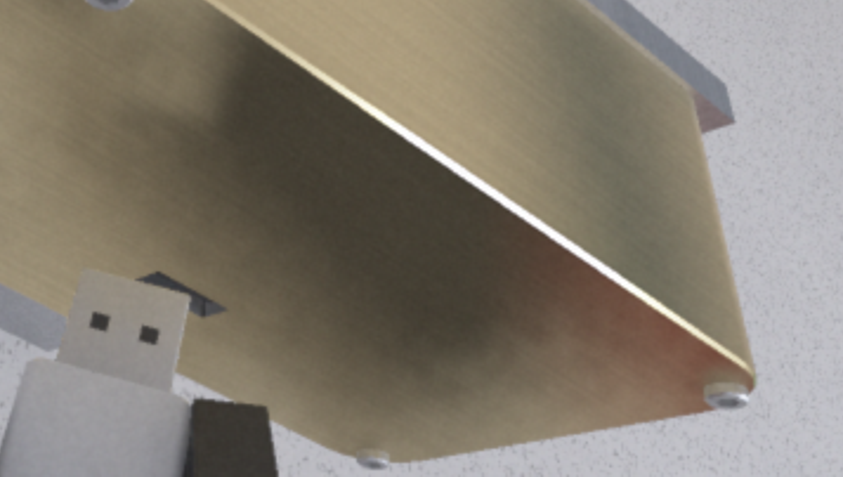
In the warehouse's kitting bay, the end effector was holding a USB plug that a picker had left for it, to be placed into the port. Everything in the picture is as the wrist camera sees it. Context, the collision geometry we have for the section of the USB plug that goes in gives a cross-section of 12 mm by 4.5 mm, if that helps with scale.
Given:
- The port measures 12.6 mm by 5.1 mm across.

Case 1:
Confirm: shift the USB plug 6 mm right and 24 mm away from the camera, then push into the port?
Not yet. Tilt the USB plug's rear end 5° right and 4° away from the camera, pivoting on its tip. Roll it 37° clockwise, as seen from its rear end. Then make that move, and push it straight in.

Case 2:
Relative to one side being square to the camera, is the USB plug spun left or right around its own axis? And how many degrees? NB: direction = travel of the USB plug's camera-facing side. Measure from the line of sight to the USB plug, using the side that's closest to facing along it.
2° left
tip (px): (134, 289)
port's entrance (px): (181, 295)
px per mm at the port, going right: 7.7
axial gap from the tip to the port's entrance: 11 mm
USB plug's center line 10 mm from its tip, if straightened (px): (121, 381)
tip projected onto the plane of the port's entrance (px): (148, 198)
